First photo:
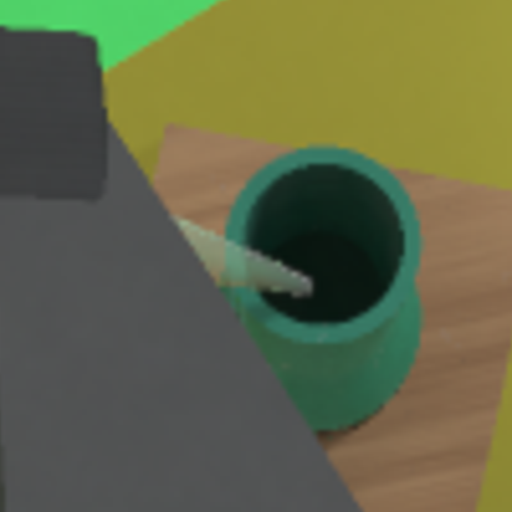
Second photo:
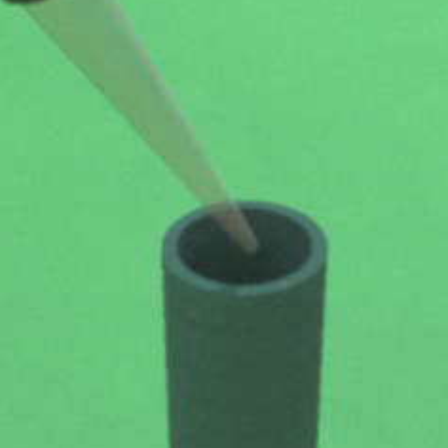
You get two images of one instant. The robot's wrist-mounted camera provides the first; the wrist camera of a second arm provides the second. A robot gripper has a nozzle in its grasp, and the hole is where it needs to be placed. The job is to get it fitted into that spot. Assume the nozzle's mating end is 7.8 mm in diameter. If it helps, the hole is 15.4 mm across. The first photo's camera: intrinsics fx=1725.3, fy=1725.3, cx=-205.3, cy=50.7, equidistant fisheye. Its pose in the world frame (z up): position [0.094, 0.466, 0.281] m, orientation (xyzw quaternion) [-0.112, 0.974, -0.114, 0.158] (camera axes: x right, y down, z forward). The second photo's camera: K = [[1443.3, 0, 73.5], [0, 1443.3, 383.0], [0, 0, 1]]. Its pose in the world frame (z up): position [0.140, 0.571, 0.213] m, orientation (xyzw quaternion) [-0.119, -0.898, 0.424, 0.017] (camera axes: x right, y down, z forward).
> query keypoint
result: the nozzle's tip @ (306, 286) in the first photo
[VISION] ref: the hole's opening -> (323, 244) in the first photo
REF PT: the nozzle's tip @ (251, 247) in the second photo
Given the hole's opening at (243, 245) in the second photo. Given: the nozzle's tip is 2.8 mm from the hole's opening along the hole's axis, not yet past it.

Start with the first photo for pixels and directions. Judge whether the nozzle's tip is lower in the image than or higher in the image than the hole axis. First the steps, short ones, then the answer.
Bottom at (306, 286), hole at (323, 244)
Gap along the axis ≈ 2.8 mm
Pushed straight in, it lands at (306, 290)
Its miss has a component of 44.8 px toward the bottom of the picture
Scale that way ≈ 10.62 px/mm
Offset = 44.8 / 10.62 = 4.2 mm
=> Lower

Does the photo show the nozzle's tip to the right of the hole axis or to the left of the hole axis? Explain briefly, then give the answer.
Bottom at (306, 286), hole at (323, 244)
Gap along the axis ≈ 2.8 mm
Pushed straight in, it lands at (306, 290)
Its miss has a component of 19.4 px left
Scale that way ≈ 10.6 px/mm
Offset = 19.4 / 10.6 = 1.8 mm
=> Left

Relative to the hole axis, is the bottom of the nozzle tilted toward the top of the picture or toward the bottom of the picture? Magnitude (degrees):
Down, 3°

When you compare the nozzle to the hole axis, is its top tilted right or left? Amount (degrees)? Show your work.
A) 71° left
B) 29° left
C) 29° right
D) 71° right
Bottom at (306, 286)
10 mm back along its center line: (250, 270)
If it were straight, that would be at (306, 271)
The difference has a component of 55.9 px left
At about 11.47 px/mm, that's 55.9 / 11.47 = 4.9 mm
Its top leans asin(4.9 / 10) = 29° that way, so its bottom points right
=> B
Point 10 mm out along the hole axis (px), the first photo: (324, 227)
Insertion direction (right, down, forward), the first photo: [0.28, 0.26, 0.92]
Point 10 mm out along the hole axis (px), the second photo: (244, 168)
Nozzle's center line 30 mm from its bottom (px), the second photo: (114, 61)
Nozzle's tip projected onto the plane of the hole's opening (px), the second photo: (251, 268)

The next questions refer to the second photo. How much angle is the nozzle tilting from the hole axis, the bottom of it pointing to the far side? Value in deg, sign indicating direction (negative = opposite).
14

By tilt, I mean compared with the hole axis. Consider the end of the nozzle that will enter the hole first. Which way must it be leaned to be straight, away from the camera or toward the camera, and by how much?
Toward the camera, 14°
